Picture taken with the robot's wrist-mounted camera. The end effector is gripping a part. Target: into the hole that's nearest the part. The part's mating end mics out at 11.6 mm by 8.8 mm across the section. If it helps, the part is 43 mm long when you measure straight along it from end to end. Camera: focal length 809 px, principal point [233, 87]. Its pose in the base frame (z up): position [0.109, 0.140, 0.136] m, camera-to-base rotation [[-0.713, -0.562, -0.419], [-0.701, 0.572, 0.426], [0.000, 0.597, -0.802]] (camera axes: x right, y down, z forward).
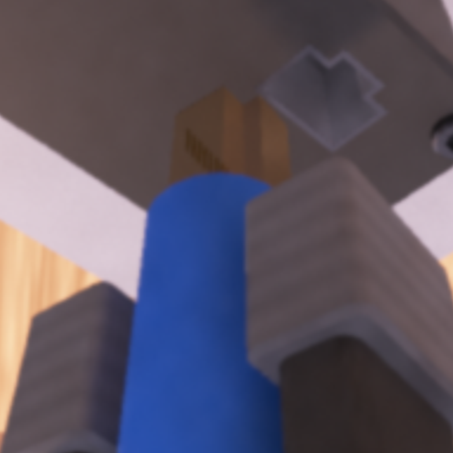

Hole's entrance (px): [321, 100]
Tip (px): [232, 132]
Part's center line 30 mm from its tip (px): [231, 374]
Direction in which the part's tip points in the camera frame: [0.00, -0.60, 0.80]
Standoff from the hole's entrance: 7.2 mm
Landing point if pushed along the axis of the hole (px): [232, 93]
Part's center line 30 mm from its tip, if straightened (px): [231, 374]
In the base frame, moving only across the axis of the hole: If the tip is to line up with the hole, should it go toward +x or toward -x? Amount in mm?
-x, 8.3 mm
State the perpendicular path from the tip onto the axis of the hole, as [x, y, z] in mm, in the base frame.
[-8.3, -6.5, 0.0]
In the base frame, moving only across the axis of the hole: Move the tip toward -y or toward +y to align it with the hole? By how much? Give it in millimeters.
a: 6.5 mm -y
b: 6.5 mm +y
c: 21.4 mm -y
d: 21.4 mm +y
a
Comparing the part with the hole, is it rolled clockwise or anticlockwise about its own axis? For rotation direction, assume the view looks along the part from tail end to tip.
Clockwise
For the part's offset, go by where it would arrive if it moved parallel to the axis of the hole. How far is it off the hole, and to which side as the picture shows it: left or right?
10.3 mm to the left
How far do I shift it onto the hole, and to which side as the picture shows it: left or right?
10.3 mm to the right
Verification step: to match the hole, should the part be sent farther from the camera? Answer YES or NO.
YES
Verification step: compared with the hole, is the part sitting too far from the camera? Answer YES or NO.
NO
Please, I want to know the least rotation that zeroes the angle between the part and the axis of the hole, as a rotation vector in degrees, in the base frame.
[0, 0, 0]
